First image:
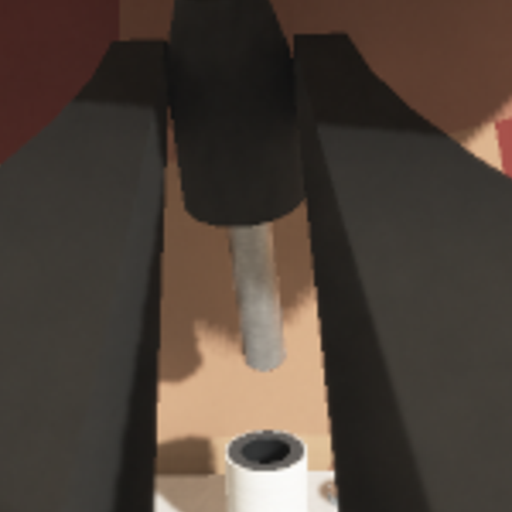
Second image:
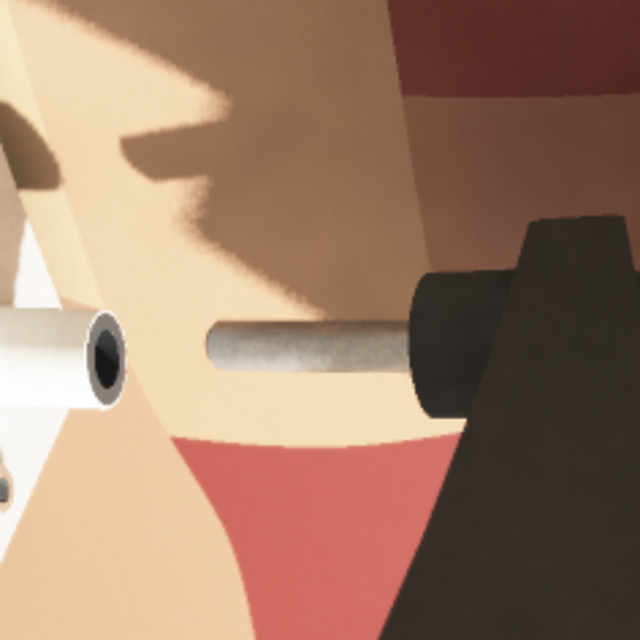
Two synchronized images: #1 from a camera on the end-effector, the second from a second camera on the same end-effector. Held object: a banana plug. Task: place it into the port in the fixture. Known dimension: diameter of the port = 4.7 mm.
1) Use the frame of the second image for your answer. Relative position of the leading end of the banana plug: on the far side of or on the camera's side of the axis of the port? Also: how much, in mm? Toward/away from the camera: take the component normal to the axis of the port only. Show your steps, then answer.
The second image: leading end at (213, 345), port at (106, 359)
The first image: leading end at (265, 362), port at (265, 450)
Let g be the gap along the axis, d the offset away from the second image's camera, and s the offset downward in the second image
s ≈ -1.3 mm
In the second image it looks 8.3 mm out along the axis: 0.91 g + 0.42 d = 8.3
In the first image it looks 0.2 mm across the axis (right is positive): 0.66 d + 0.75 s = 0.2
Solving: g = 8.3 mm, d = 1.8 mm
=> Far side, 1.8 mm
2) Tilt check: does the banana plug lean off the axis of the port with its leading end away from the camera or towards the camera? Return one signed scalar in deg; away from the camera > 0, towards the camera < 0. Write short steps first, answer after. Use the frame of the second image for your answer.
If it were straight, the banana plug would be seen about 70° from end-on
It's seen about 62° from end-on
Its rear end leans 70 - 62 = 8° towards the camera, so its leading end points away from the camera
=> +8
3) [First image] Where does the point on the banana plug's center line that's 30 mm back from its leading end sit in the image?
(229, 72)
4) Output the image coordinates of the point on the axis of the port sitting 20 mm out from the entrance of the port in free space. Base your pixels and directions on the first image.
(260, 260)
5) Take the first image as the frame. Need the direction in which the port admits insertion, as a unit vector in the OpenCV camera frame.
[0.03, 0.94, 0.35]
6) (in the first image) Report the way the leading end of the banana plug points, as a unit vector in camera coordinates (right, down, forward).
[0.11, 0.89, 0.45]
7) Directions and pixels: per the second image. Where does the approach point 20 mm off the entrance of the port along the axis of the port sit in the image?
(353, 361)
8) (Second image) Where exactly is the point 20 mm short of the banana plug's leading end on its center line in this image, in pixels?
(459, 345)
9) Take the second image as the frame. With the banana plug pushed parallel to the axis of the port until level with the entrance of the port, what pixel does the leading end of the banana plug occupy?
(115, 343)
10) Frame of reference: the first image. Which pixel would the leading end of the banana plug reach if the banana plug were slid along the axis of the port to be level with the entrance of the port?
(267, 438)
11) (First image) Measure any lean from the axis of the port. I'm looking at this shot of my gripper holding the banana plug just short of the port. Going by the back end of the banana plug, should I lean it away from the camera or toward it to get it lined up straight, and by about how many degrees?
Away from the camera, 6°
